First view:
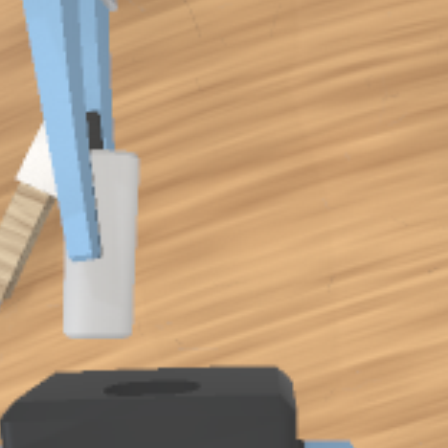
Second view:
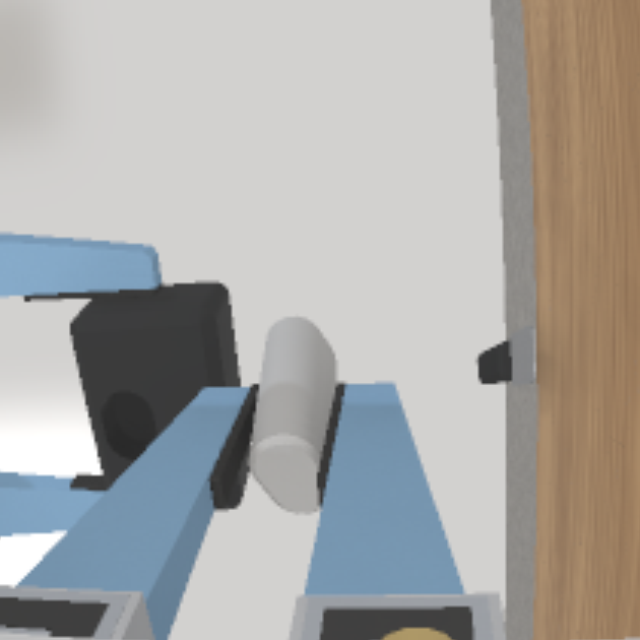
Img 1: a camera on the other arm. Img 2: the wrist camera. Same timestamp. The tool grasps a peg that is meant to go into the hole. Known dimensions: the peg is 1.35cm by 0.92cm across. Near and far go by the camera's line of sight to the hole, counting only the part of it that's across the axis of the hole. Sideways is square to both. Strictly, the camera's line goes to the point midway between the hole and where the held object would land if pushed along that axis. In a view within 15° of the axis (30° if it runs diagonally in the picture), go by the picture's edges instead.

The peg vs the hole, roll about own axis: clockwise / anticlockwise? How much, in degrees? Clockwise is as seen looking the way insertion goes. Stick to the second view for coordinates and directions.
Anticlockwise, 27.6 degrees

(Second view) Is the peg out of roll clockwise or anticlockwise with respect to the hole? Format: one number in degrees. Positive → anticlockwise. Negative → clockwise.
27.6

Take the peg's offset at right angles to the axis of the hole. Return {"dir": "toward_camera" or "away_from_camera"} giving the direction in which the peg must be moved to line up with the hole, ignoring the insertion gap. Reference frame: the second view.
{"dir": "away_from_camera"}

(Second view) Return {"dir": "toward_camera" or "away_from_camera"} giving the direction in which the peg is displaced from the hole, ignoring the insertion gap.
{"dir": "toward_camera"}

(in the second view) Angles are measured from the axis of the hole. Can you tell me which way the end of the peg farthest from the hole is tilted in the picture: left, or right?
Right

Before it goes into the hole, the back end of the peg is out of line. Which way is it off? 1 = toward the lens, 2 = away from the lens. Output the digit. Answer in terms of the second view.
2

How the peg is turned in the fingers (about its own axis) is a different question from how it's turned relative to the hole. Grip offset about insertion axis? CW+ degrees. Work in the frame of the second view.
-27.2°

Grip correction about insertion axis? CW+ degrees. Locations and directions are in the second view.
+27.2°
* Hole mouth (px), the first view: (151, 387)
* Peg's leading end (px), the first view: (97, 337)
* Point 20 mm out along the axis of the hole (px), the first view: (144, 249)
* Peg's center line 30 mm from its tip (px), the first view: (103, 180)
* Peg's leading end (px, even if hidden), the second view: (301, 348)
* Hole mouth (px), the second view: (129, 426)
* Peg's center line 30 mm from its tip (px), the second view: (294, 455)
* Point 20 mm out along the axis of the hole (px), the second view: (97, 486)
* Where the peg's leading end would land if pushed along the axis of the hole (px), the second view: (303, 340)
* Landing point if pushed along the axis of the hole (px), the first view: (98, 354)
